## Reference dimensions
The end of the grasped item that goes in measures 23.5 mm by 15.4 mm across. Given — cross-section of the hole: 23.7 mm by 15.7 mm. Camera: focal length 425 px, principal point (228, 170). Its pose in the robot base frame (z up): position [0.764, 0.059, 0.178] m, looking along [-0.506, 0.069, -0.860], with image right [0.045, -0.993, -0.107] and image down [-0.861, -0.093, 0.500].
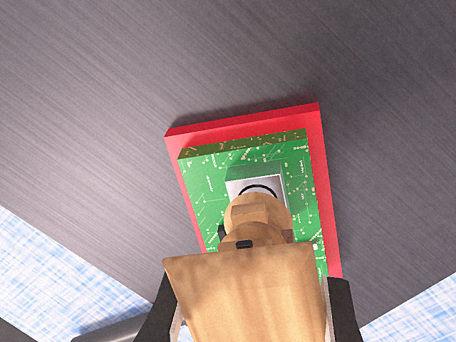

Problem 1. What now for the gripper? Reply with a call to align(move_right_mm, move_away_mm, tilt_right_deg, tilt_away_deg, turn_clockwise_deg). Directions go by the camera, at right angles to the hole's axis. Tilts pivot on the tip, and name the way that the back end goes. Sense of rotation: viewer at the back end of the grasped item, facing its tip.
align(0.0, 0.0, 0, 0, 0)

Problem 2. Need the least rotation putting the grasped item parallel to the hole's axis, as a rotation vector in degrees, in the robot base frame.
[0, 0, 0]

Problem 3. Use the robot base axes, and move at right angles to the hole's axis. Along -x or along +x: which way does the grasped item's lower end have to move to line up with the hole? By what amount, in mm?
0.0 mm

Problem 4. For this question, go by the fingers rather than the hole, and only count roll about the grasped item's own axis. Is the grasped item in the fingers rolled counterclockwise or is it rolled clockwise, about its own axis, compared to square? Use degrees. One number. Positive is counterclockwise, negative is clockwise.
14

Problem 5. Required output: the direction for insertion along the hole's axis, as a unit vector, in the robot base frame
[0.00, 0.00, -1.00]

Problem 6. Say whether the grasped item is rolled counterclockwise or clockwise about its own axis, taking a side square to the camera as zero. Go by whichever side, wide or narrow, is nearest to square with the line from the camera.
counterclockwise

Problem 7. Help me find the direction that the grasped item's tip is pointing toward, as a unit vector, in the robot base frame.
[0.00, 0.00, -1.00]

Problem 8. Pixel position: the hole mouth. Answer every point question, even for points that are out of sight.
(259, 209)

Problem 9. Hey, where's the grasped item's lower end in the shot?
(259, 209)

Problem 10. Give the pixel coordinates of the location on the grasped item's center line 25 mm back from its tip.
(256, 249)

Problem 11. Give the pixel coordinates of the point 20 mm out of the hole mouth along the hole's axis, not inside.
(257, 240)

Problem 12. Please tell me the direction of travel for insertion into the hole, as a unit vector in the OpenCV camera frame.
[0.11, -0.50, 0.86]

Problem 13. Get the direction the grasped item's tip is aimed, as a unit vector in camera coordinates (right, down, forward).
[0.10, -0.50, 0.86]

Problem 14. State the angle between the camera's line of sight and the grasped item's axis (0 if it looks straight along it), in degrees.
35 deg

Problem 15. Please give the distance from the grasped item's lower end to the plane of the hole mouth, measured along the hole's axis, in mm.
0.2 mm

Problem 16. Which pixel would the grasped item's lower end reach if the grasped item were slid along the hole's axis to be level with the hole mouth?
(259, 209)

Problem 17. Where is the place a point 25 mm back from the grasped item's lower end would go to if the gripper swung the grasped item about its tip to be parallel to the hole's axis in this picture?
(256, 249)
